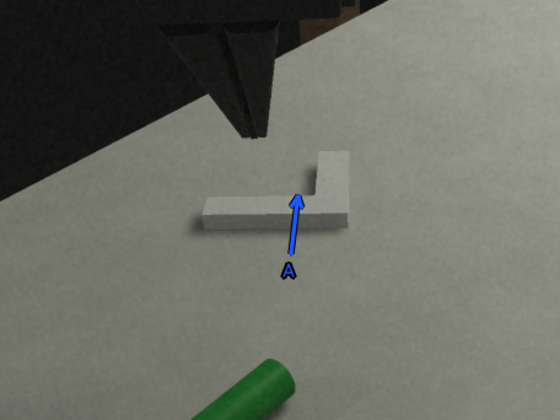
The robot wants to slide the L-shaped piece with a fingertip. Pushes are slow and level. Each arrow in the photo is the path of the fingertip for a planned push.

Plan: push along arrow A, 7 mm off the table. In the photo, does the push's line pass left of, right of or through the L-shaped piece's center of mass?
Through it

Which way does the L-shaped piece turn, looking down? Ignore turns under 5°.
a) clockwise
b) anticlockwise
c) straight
c
